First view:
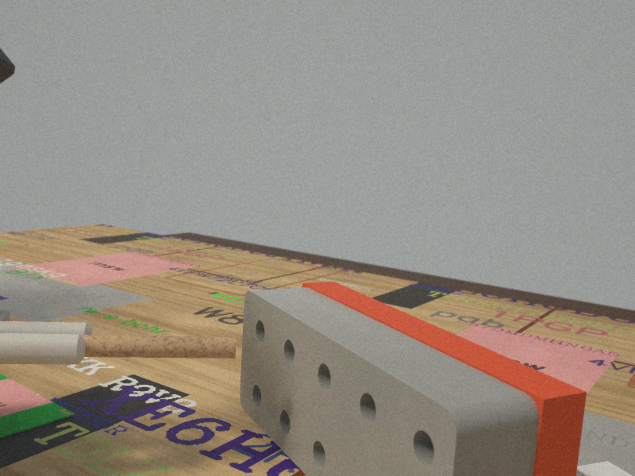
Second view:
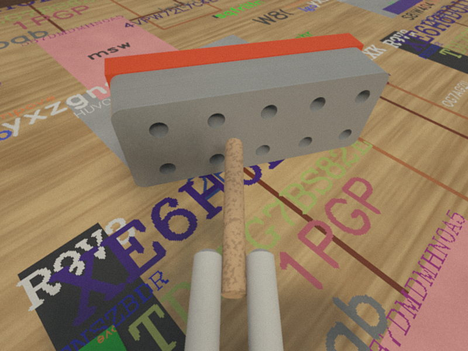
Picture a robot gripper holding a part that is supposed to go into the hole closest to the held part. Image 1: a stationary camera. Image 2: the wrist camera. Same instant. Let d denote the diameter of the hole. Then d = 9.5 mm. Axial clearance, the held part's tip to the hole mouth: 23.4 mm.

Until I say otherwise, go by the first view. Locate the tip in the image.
(235, 347)
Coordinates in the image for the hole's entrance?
(289, 351)
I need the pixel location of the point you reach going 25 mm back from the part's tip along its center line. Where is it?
(166, 346)
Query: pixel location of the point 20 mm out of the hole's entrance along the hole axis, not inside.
(241, 356)
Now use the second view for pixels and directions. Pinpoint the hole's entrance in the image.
(216, 120)
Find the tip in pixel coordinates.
(233, 144)
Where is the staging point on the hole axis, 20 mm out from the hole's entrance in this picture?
(227, 147)
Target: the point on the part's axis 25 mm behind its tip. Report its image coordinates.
(233, 188)
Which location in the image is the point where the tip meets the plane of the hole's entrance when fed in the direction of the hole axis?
(220, 112)
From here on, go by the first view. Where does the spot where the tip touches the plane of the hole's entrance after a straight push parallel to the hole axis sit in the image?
(292, 342)
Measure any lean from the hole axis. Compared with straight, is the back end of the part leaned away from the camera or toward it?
Away from the camera
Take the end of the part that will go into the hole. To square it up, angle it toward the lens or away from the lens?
Away from the lens
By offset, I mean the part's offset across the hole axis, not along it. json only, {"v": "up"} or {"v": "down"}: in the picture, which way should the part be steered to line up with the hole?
{"v": "down"}
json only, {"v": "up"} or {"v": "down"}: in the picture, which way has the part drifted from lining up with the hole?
{"v": "up"}
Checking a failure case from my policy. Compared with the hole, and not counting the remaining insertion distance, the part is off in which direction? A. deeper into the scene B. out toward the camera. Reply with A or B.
B
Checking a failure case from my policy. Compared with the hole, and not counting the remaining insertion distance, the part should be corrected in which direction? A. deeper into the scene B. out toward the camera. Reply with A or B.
A
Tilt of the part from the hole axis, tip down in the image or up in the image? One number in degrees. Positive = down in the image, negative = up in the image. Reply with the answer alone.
6
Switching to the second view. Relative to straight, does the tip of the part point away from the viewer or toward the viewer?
away
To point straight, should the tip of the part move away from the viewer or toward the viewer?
toward
